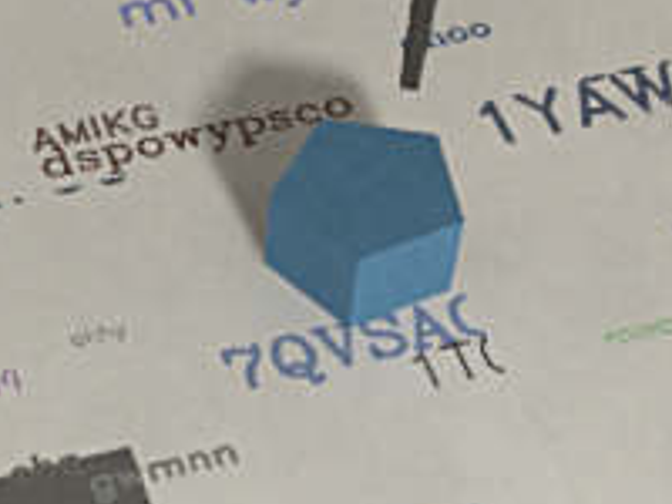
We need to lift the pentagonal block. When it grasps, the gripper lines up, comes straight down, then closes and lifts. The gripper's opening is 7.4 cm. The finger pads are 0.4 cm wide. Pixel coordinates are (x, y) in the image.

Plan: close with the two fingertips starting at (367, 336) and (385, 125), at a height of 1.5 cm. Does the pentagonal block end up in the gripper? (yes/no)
yes
